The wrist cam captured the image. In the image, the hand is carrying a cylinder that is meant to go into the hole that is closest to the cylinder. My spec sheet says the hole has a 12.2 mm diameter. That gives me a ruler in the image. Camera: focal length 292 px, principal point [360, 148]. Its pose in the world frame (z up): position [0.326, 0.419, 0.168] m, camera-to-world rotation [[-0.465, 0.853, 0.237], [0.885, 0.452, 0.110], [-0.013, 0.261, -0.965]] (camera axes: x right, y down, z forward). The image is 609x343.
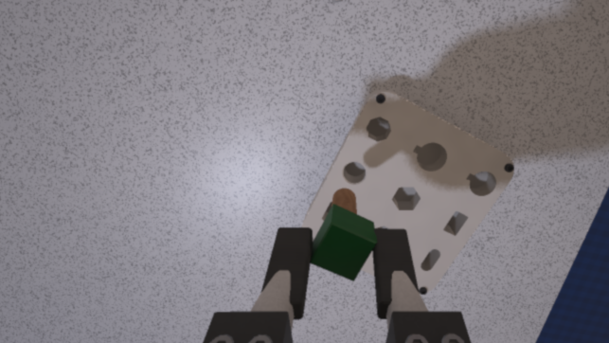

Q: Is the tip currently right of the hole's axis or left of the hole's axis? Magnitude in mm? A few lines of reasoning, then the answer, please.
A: Tip at [344, 199], hole at [354, 173]
Gap along the axis ≈ 27.2 mm
Pushed straight in, it lands at [347, 177]
Its miss has a component of 6.2 px left
Scale that way ≈ 1.85 px/mm
Offset = 6.2 / 1.85 = 3.4 mm
Answer: Left, 3.4 mm
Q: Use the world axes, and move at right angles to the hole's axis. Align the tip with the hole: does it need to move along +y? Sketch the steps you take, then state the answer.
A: Move right ≈ 3.3 mm, along [-0.35, 0.94, 0.00]
Move farther from the camera ≈ -3.1 mm, along [0.94, 0.35, 0.00]
y: 3.3 × 0.94 + -3.1 × 0.35 = 2.0 mm
Answer: Yes
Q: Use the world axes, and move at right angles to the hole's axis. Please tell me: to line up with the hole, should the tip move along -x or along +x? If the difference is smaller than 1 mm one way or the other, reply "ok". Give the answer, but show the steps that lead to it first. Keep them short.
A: Move right ≈ 3.3 mm, along [-0.35, 0.94, 0.00]
Move farther from the camera ≈ -3.1 mm, along [0.94, 0.35, 0.00]
x: 3.3 × -0.35 + -3.1 × 0.94 = -4.1 mm
Answer: -x
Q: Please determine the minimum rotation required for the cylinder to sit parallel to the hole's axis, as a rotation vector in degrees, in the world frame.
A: [3, 2, 0]
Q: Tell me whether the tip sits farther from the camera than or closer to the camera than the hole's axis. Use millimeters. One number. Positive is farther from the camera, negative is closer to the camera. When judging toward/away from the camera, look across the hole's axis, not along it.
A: 3.1
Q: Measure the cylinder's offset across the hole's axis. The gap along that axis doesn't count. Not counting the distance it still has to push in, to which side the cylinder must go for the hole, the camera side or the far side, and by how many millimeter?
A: To the camera side, 3.1 mm.
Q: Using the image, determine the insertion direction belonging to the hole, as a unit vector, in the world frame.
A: [0.00, 0.00, -1.00]
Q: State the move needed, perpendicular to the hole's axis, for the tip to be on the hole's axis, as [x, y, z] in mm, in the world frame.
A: [-4.1, 2.1, 0.0]
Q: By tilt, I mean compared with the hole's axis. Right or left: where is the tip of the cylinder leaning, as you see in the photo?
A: left
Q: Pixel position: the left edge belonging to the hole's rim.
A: [343, 171]
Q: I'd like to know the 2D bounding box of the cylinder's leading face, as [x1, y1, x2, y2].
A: [332, 188, 355, 209]
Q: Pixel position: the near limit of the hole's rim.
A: [355, 162]
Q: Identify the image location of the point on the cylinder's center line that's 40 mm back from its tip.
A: [343, 251]
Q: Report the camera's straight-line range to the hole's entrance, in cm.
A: 15.8 cm
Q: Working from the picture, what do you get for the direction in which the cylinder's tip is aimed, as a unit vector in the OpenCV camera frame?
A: [-0.04, -0.25, 0.97]
